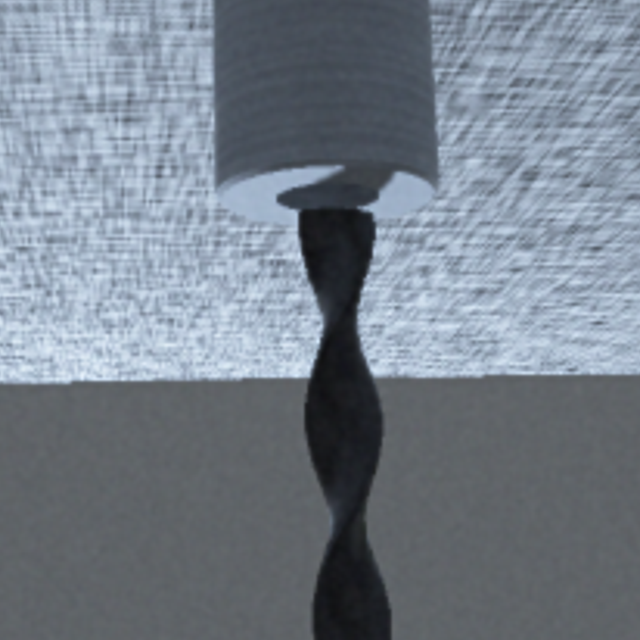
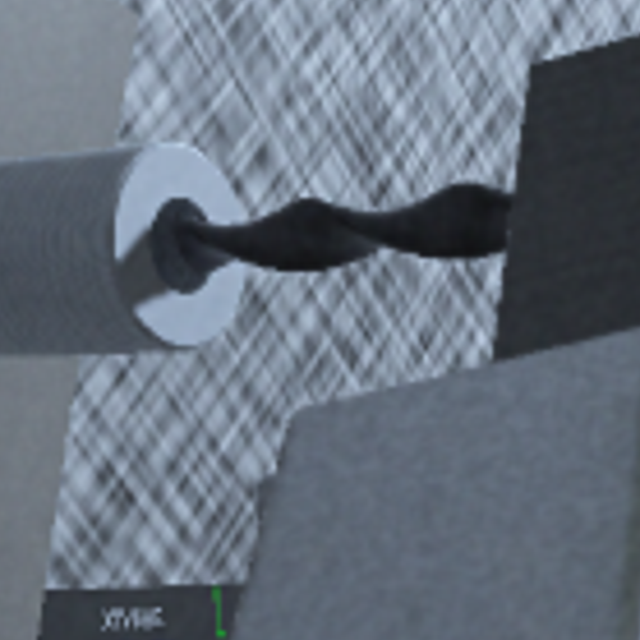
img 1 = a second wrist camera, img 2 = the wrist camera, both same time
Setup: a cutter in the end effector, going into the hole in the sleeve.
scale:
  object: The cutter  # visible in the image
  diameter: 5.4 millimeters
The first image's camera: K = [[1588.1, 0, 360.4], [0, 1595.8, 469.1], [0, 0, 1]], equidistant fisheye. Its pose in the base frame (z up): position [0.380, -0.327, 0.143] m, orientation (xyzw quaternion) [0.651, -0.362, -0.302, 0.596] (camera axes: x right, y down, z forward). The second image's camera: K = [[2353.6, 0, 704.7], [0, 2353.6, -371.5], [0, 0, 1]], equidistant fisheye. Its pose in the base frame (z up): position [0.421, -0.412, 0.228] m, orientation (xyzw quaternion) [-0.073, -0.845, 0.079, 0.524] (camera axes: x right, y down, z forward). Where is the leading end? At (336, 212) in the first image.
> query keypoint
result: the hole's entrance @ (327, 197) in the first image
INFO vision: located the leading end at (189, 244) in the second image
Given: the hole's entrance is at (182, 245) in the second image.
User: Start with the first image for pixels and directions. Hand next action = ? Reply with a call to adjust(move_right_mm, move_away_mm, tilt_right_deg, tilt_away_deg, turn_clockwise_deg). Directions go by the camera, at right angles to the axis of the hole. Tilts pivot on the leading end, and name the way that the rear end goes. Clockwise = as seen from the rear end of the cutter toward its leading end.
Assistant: adjust(-0.6, 0.4, 0, 0, 0)
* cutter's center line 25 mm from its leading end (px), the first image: (350, 578)
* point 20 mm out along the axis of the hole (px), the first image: (338, 486)
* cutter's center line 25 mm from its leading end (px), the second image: (470, 220)
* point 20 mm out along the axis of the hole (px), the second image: (401, 227)
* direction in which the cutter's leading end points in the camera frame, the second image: [-0.87, 0.21, 0.44]
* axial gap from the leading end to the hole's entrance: 1.2 mm
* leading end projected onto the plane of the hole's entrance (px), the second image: (176, 245)
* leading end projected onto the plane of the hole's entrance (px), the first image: (335, 195)
